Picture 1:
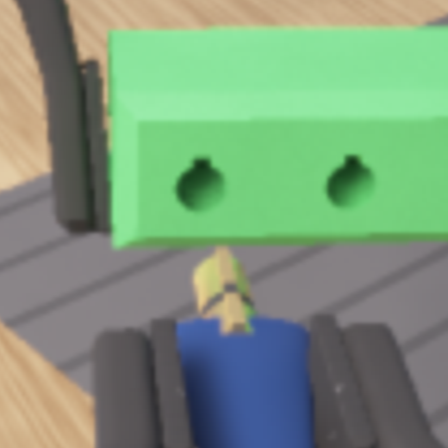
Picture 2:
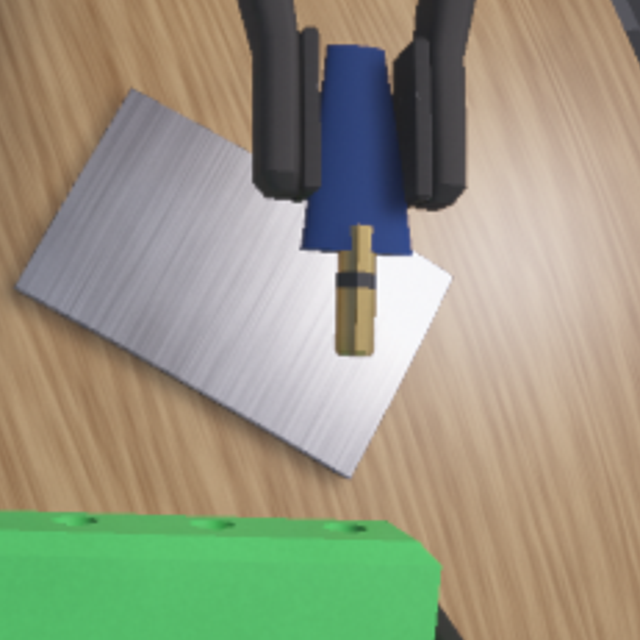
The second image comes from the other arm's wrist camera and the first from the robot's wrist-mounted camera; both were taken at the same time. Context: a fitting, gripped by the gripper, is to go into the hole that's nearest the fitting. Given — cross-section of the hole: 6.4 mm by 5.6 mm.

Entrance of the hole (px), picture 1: (201, 188)
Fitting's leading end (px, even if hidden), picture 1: (219, 274)
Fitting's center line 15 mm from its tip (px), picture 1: (236, 353)
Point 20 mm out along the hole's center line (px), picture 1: (219, 272)
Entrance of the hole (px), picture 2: (345, 527)
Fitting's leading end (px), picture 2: (354, 357)
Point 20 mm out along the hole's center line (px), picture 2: (354, 360)
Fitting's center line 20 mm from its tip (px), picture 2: (357, 190)
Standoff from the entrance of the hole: 20 mm
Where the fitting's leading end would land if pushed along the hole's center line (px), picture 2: (345, 527)
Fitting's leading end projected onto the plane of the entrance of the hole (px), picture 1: (201, 188)
